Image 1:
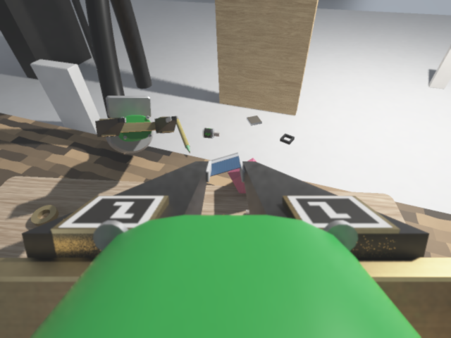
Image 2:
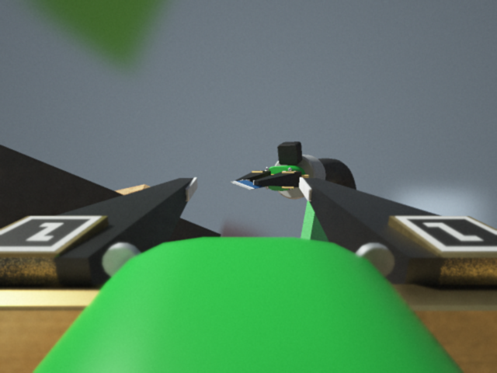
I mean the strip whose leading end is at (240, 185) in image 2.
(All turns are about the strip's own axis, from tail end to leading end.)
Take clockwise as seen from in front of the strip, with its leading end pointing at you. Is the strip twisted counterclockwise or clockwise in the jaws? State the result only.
Clockwise
